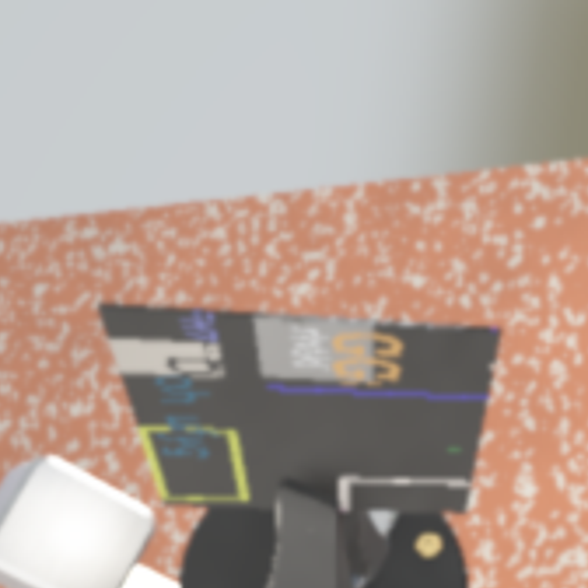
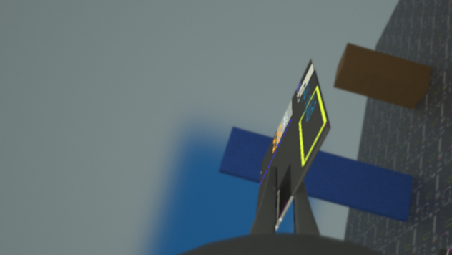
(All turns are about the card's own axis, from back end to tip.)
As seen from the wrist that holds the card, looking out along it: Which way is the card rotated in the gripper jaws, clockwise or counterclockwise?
clockwise
